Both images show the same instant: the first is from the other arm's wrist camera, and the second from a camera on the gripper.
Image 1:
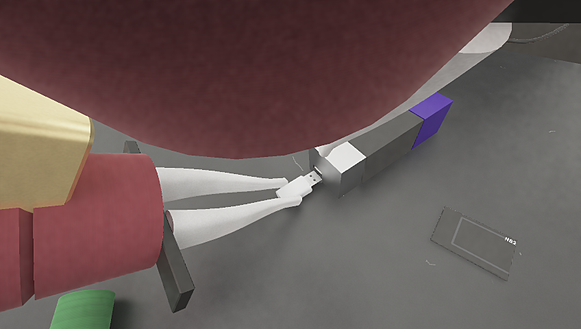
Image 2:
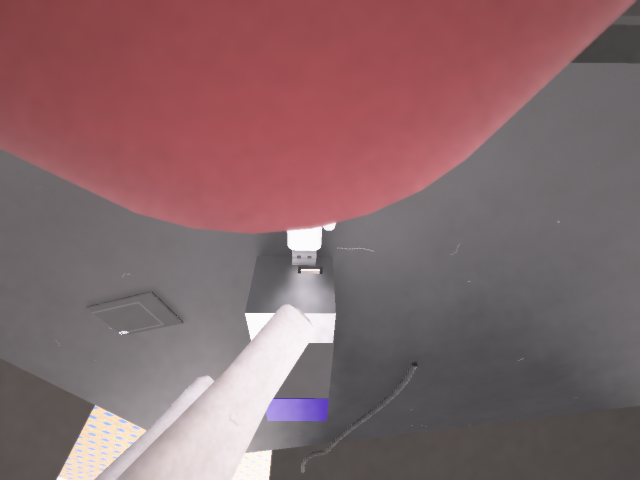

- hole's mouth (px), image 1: (317, 170)
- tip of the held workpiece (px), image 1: (318, 176)
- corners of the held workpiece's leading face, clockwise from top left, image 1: (313, 170), (322, 179), (322, 182), (314, 173)
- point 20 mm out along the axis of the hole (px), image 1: (298, 182)
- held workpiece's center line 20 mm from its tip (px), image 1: (298, 188)
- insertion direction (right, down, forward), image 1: [0.83, -0.49, 0.28]
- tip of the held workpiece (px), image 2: (304, 262)
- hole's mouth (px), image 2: (310, 270)
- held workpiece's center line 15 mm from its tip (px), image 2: (304, 239)
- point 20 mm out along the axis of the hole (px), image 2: (310, 239)
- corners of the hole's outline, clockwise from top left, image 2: (298, 266), (322, 266), (322, 273), (297, 273)
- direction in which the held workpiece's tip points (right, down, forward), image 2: [-0.04, 0.77, 0.64]
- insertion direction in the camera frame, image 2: [-0.03, 0.76, 0.65]
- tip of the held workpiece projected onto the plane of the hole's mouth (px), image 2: (304, 264)
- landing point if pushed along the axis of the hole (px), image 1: (319, 175)
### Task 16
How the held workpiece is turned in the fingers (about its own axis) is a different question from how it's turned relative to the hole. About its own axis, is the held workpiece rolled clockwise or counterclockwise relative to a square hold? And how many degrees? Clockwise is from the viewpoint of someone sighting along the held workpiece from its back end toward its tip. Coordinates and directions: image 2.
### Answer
0°
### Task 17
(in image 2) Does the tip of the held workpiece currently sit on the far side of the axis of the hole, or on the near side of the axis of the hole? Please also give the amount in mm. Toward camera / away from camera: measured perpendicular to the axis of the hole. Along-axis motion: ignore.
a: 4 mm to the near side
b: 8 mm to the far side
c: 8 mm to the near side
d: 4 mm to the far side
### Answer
d
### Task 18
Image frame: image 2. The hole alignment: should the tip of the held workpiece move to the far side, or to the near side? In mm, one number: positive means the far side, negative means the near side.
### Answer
-4
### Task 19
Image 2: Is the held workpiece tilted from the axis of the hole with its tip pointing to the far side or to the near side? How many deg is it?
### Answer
near side, 1°
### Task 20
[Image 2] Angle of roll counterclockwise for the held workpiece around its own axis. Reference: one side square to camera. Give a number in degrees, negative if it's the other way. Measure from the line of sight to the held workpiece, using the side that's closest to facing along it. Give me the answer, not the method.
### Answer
-1
